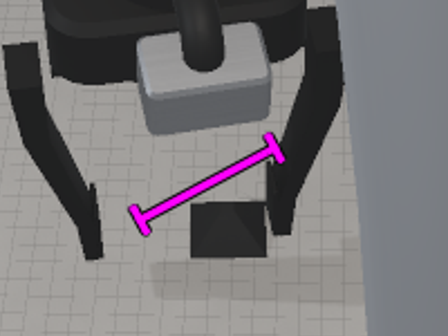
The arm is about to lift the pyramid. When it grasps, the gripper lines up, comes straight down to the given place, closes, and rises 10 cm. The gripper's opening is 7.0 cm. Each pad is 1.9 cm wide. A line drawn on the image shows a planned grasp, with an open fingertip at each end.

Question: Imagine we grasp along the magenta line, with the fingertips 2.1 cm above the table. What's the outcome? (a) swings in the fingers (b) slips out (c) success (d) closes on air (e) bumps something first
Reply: d
